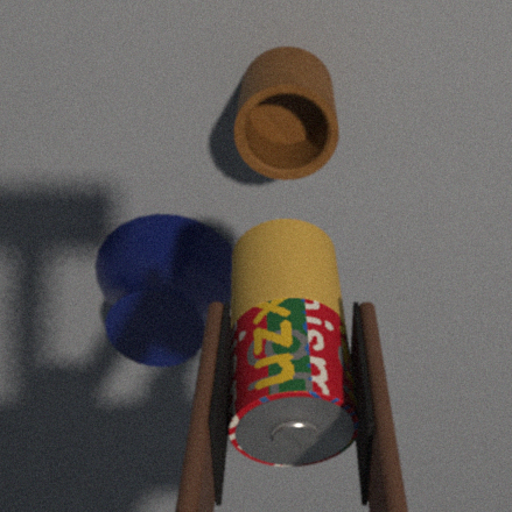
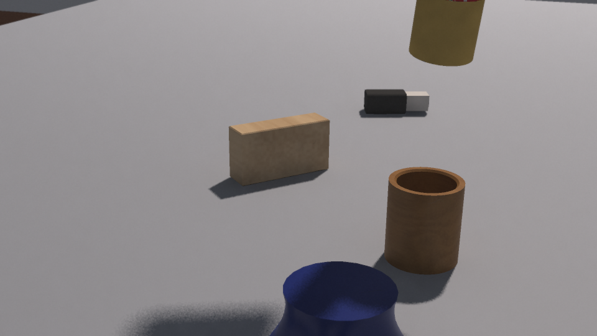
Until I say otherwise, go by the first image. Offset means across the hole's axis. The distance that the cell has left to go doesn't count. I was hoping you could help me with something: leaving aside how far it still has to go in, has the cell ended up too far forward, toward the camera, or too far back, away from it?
back
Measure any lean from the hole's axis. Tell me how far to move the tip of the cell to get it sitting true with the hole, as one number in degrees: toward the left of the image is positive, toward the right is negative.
-3.1°
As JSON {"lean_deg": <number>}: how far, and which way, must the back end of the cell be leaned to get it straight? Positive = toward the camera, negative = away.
{"lean_deg": 8.6}
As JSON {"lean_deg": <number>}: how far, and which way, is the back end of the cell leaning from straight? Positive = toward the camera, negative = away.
{"lean_deg": -8.6}
